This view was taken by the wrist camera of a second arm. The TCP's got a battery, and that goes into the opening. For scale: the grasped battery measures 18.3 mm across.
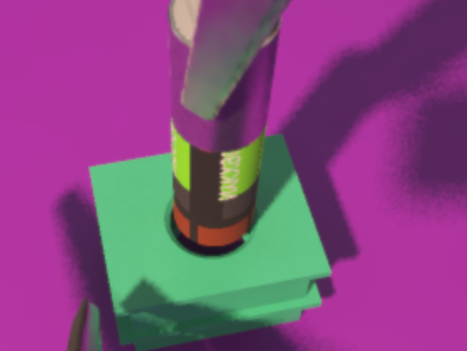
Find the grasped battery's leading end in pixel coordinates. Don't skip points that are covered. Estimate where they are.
(213, 211)
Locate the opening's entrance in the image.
(211, 217)
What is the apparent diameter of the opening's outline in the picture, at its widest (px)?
83 px
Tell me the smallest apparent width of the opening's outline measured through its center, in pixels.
70 px
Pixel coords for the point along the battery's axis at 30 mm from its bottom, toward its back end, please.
(217, 136)
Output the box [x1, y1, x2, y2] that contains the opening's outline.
[169, 183, 252, 253]
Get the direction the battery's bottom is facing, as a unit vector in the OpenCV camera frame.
[0.01, 0.52, 0.85]
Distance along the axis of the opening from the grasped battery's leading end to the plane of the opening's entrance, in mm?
3.0 mm
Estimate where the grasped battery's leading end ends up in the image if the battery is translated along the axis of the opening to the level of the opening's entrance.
(213, 218)
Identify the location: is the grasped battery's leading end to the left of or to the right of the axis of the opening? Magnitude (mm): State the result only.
right, 0.5 mm
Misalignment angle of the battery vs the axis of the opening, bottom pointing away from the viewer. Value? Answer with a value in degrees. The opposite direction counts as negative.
3
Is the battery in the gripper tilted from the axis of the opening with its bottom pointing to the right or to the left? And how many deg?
0 degrees
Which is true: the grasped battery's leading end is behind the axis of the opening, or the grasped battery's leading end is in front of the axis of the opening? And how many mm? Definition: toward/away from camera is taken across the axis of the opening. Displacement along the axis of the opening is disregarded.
in front, 0.2 mm
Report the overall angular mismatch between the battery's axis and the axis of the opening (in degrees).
3 degrees
